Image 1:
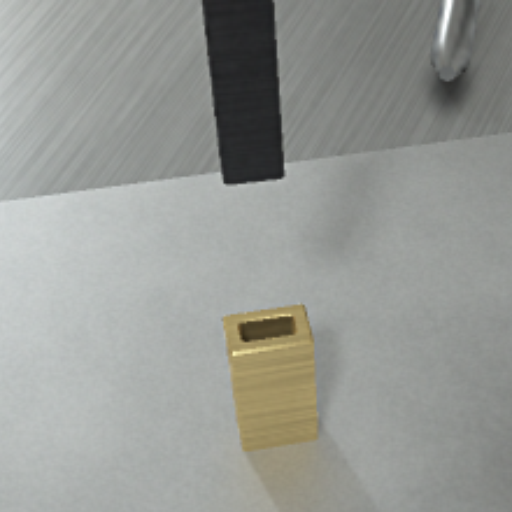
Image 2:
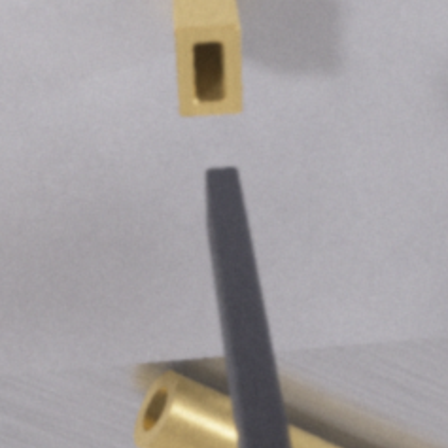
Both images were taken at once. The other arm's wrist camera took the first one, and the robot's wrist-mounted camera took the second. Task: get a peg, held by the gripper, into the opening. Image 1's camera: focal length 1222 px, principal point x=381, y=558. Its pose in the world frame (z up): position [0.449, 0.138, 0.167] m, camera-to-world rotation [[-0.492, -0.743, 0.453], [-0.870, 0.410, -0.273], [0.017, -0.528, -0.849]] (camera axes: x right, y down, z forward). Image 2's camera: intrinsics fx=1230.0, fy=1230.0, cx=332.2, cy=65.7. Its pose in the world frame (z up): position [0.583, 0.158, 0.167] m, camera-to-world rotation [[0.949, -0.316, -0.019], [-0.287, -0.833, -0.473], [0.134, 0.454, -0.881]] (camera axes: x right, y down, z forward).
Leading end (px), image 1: x=253, y=175
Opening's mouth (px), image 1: x=267, y=327
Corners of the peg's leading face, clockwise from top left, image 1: x=220, y=170, x=281, y=163, x=285, y=180, x=224, y=187
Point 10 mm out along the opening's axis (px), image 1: x=263, y=279
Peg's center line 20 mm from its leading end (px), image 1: x=240, y=33
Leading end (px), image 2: x=222, y=197
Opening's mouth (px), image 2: x=209, y=73
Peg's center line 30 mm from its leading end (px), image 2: x=255, y=396
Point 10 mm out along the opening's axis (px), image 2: x=213, y=112
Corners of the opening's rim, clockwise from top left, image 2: x=191, y=43, x=224, y=41, x=226, y=101, x=195, y=103
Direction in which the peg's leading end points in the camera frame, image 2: [-0.17, -0.46, 0.87]
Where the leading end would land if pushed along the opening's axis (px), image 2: x=209, y=72
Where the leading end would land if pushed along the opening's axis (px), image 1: x=267, y=327
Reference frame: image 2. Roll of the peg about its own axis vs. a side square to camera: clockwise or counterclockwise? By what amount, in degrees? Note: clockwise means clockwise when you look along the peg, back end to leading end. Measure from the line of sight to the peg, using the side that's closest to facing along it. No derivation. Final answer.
Clockwise, 7°
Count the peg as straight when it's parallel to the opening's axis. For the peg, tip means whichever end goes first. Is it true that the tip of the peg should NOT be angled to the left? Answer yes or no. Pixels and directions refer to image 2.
yes
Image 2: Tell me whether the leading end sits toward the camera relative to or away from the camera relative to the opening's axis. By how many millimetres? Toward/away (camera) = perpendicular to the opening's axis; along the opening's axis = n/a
Toward, 0.1 mm
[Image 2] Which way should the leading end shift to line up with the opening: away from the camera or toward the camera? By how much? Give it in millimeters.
Away, 0.1 mm
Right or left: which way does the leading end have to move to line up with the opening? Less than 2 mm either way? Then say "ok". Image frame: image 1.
ok
